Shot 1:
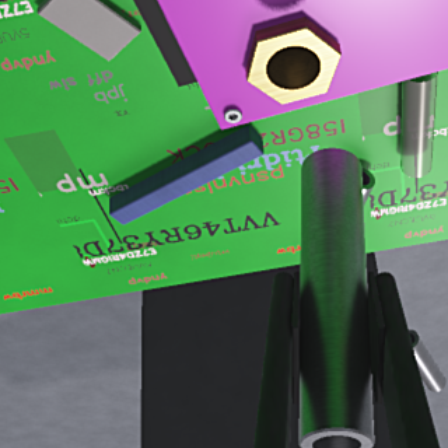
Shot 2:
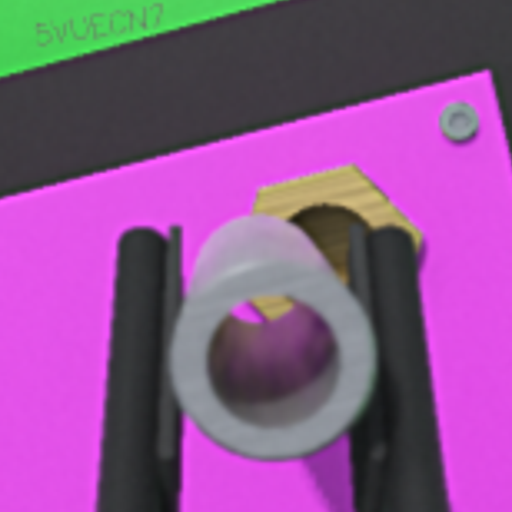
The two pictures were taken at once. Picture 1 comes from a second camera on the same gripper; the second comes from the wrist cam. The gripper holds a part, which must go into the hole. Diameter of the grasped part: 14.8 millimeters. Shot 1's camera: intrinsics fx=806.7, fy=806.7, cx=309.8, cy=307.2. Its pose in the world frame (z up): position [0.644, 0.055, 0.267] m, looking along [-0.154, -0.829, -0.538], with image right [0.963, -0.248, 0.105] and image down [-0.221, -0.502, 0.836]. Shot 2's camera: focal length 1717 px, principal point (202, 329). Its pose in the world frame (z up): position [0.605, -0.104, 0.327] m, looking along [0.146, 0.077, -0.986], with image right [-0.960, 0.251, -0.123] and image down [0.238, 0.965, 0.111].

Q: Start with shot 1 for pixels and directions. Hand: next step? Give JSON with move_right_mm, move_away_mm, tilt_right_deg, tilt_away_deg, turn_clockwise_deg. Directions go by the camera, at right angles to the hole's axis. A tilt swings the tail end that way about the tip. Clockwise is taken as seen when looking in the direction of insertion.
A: {"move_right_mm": -5.7, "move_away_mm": -0.9, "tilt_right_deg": 6, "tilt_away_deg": 1, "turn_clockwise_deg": 0}

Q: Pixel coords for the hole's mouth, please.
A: (293, 68)

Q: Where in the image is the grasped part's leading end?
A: (331, 169)

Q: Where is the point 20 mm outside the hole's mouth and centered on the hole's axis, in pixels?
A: (301, 121)

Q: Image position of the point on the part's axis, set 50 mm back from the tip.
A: (334, 347)

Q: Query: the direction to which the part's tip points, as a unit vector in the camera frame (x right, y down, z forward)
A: [0.00, -0.84, 0.54]

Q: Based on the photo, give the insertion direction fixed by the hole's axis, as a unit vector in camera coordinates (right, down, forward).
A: [-0.11, -0.84, 0.54]

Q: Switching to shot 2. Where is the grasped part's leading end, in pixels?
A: (258, 279)

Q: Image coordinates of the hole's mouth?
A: (326, 259)

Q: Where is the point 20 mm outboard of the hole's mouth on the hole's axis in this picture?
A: (317, 271)

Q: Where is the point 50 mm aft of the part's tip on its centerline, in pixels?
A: (267, 328)

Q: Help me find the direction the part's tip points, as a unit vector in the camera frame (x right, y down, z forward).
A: [0.02, -0.11, 0.99]

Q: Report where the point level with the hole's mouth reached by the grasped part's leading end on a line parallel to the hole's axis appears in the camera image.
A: (283, 257)

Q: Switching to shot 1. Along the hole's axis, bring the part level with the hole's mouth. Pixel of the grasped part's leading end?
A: (315, 67)

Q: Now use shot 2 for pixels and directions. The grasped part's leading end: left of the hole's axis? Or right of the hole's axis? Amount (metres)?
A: left, 0.006 m

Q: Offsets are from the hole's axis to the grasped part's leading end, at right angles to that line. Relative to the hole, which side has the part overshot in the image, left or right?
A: Left
